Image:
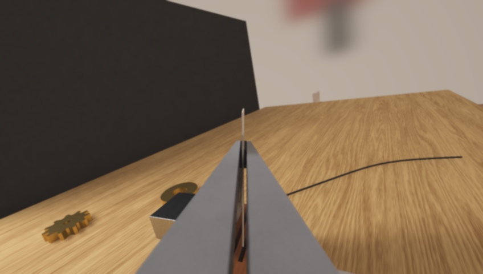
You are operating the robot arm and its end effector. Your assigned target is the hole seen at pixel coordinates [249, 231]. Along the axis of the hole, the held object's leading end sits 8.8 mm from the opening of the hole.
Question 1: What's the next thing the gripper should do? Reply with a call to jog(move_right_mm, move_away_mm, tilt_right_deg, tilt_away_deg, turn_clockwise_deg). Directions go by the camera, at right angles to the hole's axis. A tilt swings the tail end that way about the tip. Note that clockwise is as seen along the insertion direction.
jog(4.9, 0.5, 2, -8, 14)
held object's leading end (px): [243, 222]
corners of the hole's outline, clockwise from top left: [254, 208], [258, 209], [242, 262], [237, 261]
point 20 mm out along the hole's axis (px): [250, 209]
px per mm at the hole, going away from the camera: 0.9
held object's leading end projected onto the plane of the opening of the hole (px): [243, 231]
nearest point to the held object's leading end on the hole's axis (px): [249, 221]
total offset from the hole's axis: 4.9 mm
